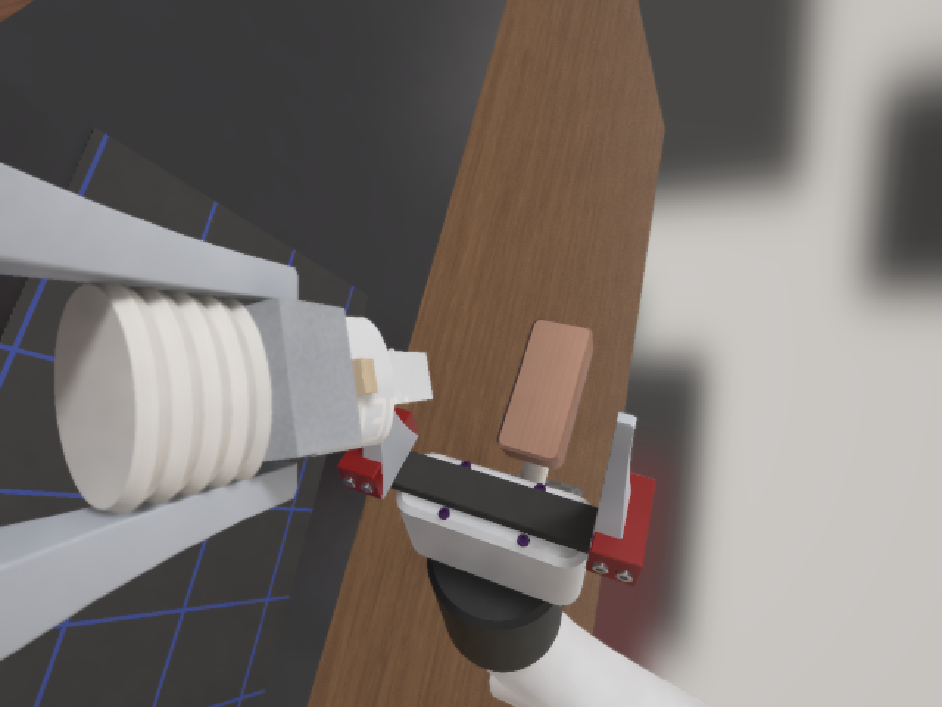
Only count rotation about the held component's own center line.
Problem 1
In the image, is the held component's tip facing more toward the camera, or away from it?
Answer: Away
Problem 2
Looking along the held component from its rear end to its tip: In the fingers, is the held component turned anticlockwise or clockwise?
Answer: Anticlockwise
